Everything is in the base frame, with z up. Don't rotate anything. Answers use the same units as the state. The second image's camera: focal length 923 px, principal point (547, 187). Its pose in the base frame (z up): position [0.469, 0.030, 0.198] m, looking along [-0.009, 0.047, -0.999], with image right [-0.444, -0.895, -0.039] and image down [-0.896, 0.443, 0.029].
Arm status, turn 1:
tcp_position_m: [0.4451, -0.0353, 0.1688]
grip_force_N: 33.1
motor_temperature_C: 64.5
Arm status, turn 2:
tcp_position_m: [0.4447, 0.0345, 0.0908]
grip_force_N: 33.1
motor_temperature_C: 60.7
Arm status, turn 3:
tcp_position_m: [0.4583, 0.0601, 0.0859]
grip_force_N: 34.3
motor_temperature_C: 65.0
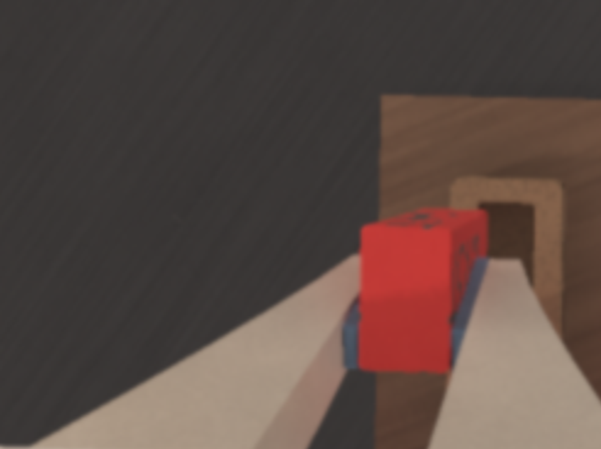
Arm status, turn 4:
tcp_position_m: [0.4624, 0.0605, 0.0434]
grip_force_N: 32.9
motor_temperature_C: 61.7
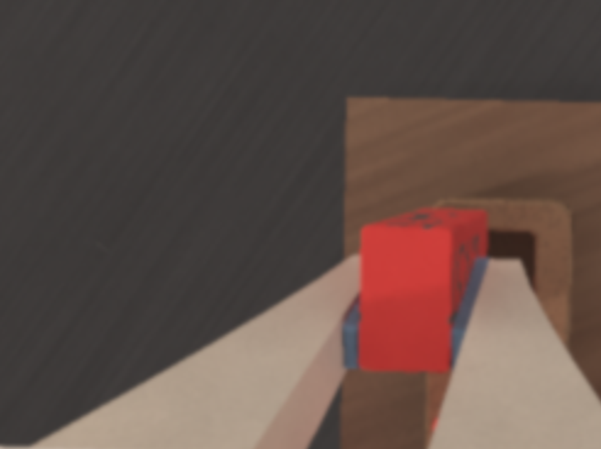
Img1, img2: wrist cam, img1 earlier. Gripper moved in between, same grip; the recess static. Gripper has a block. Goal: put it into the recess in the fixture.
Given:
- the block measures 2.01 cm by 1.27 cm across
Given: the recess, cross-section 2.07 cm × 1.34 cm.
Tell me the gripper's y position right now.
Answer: 0.0605 m

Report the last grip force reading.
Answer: 32.9 N

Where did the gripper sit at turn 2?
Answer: [0.4447, 0.0345, 0.0908]
